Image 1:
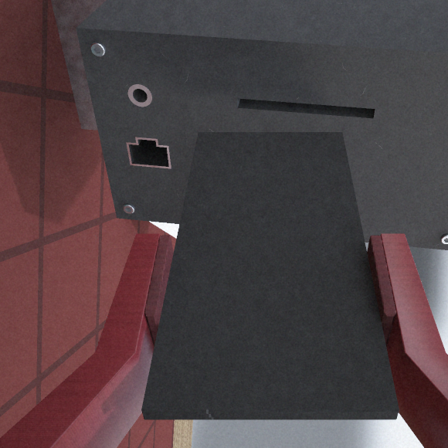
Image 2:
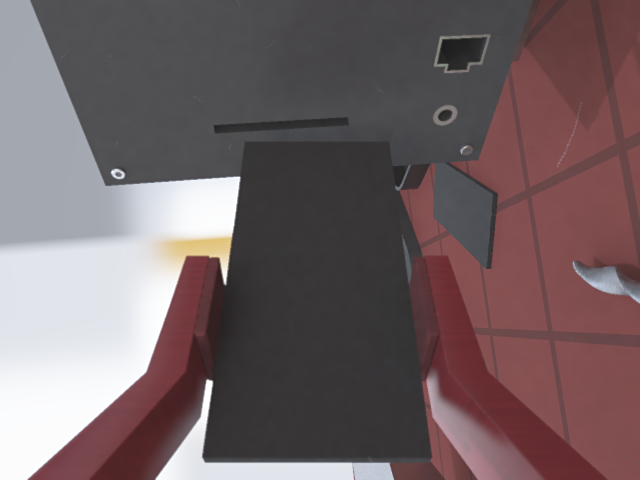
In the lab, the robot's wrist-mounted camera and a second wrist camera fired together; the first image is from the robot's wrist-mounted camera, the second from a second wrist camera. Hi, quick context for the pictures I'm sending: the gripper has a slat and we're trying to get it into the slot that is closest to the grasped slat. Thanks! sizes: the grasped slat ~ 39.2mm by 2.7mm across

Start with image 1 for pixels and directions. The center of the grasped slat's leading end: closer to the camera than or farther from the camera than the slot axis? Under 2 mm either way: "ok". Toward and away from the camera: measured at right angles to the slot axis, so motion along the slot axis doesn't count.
Farther
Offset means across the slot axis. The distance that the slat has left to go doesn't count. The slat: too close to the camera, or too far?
Too far
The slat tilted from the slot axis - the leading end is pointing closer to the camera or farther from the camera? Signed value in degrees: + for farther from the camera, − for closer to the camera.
1
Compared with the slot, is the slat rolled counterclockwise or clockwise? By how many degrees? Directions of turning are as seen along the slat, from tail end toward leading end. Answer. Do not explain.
1° counterclockwise
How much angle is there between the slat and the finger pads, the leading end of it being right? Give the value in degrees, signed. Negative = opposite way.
0
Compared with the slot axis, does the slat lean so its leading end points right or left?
Left
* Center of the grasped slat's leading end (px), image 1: [270, 136]
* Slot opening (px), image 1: [305, 108]
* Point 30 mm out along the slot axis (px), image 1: [296, 166]
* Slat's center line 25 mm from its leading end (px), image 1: [270, 190]
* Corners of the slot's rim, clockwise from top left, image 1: [237, 98], [375, 108], [373, 118], [237, 107]
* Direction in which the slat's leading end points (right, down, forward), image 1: [0.00, -0.64, 0.77]
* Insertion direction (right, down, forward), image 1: [0.12, -0.63, 0.76]
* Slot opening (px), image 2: [282, 125]
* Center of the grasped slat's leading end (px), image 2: [317, 145]
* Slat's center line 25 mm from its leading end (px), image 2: [317, 212]
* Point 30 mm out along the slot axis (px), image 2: [292, 198]
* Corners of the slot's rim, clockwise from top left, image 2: [213, 125], [350, 116], [349, 125], [214, 133]
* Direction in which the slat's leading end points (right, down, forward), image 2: [0.00, -0.77, 0.64]
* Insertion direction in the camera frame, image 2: [-0.12, -0.76, 0.64]
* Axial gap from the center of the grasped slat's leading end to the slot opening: 12.7 mm
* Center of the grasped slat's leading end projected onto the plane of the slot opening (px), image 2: [311, 116]
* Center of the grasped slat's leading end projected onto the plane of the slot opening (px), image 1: [275, 113]
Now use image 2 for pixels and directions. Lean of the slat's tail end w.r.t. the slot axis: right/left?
Left
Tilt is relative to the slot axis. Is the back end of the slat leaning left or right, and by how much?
Left, 7°
